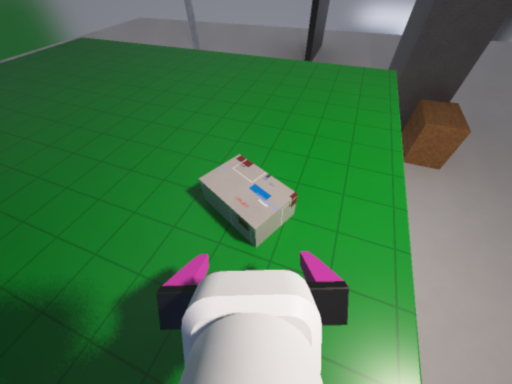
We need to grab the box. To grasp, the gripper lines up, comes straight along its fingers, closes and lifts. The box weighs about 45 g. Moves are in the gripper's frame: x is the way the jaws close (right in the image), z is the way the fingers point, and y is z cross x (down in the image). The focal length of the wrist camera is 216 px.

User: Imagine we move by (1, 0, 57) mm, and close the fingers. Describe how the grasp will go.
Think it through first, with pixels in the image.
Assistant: Open fingertips: (223, 232) and (289, 230)
Their height above the table: 19 mm
Way in: clear.
The fingers overlap it by 11 mm from their tips.
They meet a corner or a slope.
That's too steep for friction to hold.
Answer: It slips out as the fingers close.

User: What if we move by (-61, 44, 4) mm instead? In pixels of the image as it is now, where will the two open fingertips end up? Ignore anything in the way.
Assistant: (131, 315) and (216, 313)

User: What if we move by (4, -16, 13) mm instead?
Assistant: (215, 231) and (301, 228)
